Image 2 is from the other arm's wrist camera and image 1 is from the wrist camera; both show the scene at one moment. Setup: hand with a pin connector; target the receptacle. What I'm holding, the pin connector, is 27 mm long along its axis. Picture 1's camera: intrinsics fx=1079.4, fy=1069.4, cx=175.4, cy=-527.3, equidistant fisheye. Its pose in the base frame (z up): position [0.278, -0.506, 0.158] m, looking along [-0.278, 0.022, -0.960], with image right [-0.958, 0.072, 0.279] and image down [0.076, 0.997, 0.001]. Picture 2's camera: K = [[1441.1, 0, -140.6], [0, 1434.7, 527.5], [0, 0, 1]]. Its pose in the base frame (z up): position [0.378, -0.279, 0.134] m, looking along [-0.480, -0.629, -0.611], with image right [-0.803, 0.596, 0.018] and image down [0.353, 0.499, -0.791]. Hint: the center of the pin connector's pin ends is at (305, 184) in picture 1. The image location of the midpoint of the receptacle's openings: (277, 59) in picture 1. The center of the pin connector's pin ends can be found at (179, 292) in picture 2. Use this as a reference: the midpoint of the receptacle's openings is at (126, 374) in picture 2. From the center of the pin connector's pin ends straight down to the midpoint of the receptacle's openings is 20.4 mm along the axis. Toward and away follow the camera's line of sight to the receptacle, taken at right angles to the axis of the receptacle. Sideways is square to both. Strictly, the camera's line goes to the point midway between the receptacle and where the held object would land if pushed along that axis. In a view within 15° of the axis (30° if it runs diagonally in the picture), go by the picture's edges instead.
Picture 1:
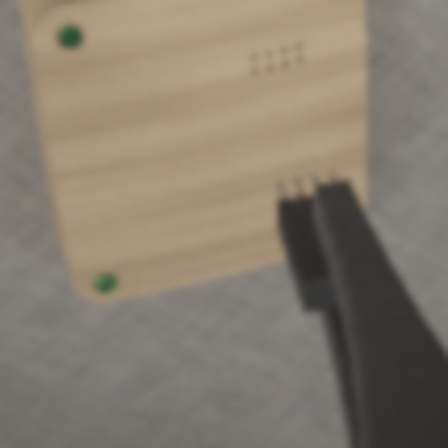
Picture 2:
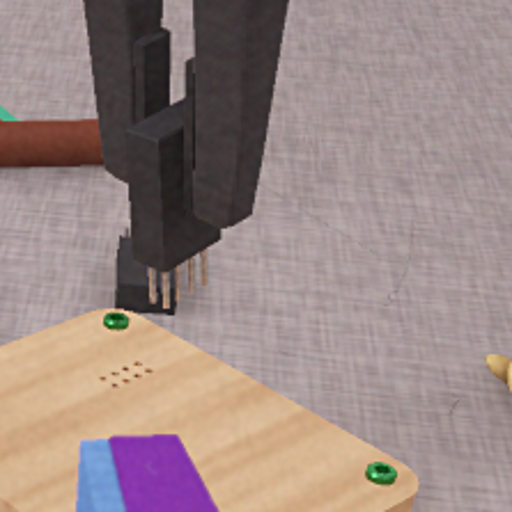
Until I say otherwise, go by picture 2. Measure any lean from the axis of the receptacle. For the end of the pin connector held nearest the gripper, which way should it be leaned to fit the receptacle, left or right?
right

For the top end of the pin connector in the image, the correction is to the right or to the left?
right

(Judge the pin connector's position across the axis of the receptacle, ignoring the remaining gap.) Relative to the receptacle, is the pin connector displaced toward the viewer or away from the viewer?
Toward the viewer

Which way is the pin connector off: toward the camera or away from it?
Toward the camera, 10 mm.

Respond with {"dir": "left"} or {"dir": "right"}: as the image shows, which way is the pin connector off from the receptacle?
{"dir": "right"}

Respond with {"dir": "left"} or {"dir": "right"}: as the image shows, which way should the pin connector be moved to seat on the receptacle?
{"dir": "left"}

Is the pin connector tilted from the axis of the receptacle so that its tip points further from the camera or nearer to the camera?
further

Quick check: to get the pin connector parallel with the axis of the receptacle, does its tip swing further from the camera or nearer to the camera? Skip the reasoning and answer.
nearer
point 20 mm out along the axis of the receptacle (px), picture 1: (327, 122)
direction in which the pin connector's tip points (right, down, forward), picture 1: [-0.09, 0.06, 0.99]
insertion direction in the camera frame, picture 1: [-0.28, 0.00, 0.96]
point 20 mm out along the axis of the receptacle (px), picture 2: (144, 259)
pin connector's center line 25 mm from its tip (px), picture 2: (172, 130)
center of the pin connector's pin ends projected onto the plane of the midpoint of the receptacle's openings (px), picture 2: (158, 412)
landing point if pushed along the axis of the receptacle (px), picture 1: (257, 115)

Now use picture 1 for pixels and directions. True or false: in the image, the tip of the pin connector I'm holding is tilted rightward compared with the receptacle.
True

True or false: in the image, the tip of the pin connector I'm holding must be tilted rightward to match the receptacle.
False
